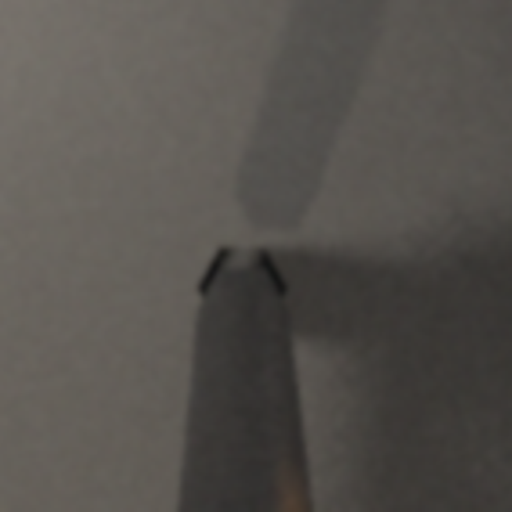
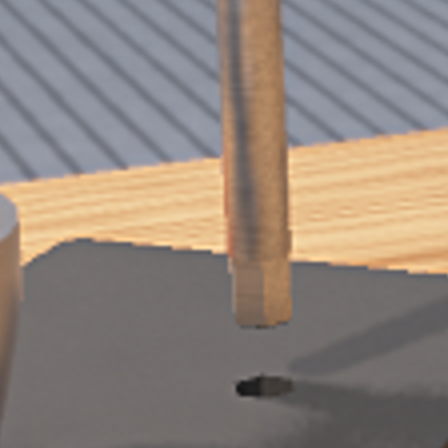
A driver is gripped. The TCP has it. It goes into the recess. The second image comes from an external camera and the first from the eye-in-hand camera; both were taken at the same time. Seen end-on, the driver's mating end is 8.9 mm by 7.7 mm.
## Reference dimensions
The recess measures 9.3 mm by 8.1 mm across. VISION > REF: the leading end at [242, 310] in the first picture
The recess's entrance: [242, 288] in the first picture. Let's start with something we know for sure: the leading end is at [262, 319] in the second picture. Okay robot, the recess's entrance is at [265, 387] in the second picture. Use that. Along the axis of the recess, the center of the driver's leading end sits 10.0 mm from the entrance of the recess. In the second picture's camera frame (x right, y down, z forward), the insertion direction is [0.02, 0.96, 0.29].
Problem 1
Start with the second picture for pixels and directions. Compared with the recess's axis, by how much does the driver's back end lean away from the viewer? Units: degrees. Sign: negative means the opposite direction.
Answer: 0

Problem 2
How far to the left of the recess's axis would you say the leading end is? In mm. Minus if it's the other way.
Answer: 0.0

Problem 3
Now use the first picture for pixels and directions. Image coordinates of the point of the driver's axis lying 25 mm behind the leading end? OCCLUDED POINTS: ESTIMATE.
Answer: [243, 383]

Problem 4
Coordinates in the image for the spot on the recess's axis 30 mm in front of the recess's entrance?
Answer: [243, 368]

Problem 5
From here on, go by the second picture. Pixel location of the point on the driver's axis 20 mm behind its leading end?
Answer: [256, 182]

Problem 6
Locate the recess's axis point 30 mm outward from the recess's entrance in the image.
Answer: [255, 182]

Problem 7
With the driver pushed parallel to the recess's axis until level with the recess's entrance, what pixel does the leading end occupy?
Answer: [265, 386]

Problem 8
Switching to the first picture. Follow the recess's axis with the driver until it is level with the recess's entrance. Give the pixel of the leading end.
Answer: [242, 287]
